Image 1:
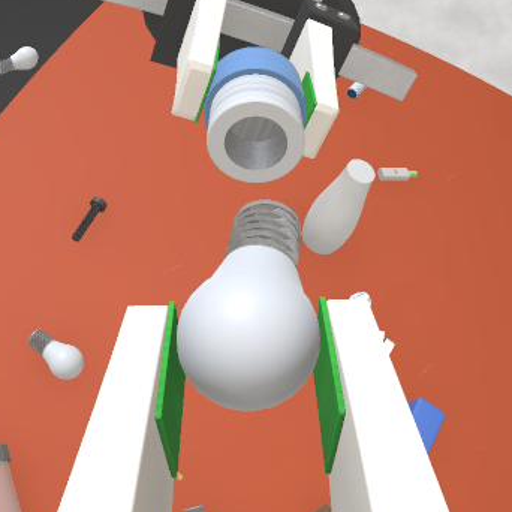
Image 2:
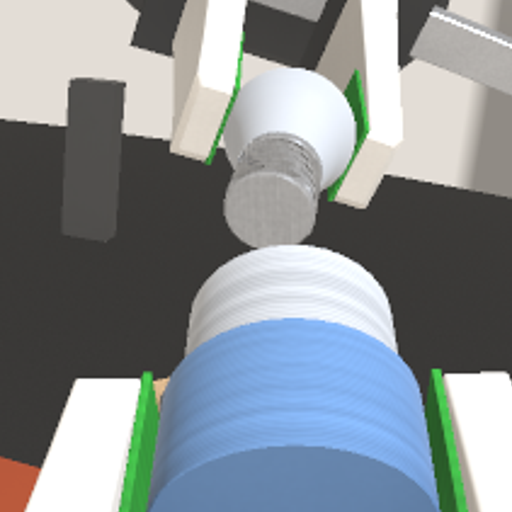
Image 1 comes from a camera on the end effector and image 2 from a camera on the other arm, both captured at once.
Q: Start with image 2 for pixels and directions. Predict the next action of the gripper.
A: Swing the held bulb's tail end 7° left and 2° towards the camera, pivoting on its leading end. Shift the held bulb 2 mm right and 1 mm towards the camera. Then guide it straight in.
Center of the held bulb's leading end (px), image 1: x=267, y=225
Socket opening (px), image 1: x=255, y=144
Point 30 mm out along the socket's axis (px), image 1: x=257, y=240
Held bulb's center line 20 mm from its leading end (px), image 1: x=252, y=312
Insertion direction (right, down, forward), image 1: [0.06, -0.72, 0.69]
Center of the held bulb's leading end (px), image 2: x=268, y=213
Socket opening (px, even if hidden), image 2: x=290, y=326
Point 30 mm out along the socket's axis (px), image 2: x=287, y=180
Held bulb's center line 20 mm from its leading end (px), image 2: x=286, y=146
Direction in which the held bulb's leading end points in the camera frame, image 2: [-0.16, 0.61, -0.78]
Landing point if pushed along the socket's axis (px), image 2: x=266, y=335
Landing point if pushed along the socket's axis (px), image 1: x=265, y=152
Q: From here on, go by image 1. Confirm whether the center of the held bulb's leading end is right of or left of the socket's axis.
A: Right
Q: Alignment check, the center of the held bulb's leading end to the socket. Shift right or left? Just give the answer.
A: Left
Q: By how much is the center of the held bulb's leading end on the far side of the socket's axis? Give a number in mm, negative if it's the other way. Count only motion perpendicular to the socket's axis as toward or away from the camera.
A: 2
